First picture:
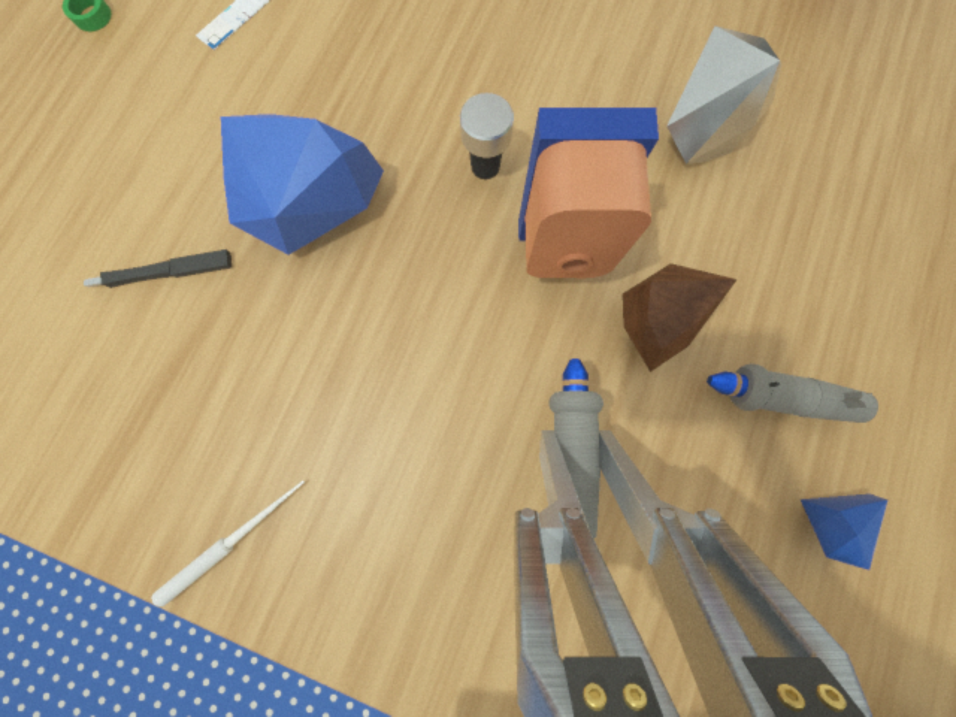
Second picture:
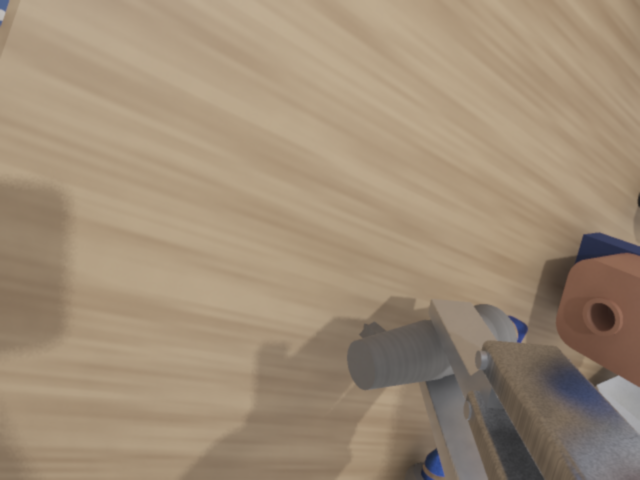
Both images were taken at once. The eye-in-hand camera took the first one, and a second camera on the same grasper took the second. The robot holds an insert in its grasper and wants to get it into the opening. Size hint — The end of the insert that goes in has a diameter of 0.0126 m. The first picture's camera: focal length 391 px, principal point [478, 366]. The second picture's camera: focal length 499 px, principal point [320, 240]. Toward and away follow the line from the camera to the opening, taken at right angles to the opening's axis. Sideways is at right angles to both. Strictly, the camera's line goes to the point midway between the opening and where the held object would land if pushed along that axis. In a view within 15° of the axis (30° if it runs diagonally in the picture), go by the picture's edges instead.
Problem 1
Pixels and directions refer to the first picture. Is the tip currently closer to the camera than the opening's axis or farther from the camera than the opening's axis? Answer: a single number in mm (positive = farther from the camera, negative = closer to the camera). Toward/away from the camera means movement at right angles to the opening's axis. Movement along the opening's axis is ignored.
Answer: +5
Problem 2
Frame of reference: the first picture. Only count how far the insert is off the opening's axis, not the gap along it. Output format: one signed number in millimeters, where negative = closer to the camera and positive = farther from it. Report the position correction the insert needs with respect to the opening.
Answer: -5
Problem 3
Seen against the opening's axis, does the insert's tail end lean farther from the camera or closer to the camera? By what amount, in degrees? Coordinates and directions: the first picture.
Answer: 0°
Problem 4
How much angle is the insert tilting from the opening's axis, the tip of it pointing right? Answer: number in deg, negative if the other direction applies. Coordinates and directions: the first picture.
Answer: +1
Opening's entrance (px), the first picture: [575, 265]
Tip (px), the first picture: [574, 359]
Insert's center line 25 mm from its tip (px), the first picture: [575, 410]
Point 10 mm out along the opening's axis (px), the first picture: [575, 284]
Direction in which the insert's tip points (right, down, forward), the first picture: [0.02, -0.98, 0.17]
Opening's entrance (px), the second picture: [600, 317]
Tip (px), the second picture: [522, 328]
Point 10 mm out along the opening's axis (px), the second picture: [587, 320]
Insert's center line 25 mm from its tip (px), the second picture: [480, 337]
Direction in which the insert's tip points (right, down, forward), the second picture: [0.87, -0.06, 0.50]
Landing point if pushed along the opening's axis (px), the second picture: [590, 310]
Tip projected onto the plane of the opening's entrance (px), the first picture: [571, 269]
